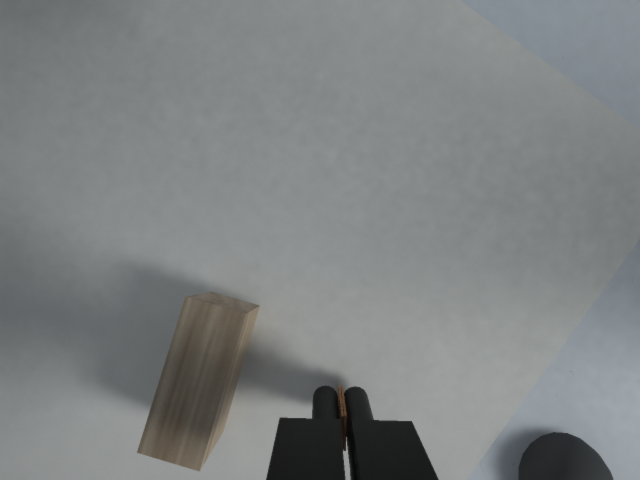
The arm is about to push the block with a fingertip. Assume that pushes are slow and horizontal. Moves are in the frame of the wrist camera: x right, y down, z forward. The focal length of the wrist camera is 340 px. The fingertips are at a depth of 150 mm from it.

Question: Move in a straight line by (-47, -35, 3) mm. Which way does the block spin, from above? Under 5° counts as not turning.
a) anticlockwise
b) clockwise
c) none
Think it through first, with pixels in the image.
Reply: The push goes from (340, 400) to (235, 319).
In the image, it goes mostly left.
The center of mass is at (206, 370). Projected to the push's height, it's at (212, 364).
The push's line passes above the center of mass.
Pushing left, above the center of mass, turns it counterclockwise.
Answer: a
